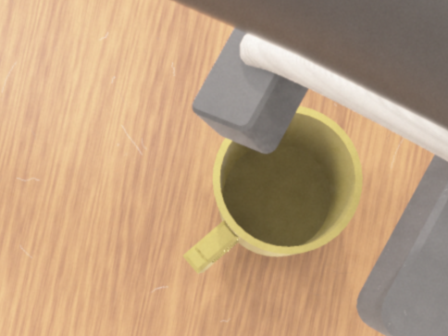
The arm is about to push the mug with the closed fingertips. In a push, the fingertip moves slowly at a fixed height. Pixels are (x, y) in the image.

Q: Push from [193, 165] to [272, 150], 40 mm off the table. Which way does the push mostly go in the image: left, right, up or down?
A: right

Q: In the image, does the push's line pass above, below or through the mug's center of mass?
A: Above it

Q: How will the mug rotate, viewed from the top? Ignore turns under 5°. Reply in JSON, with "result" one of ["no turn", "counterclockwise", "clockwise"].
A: {"result": "clockwise"}
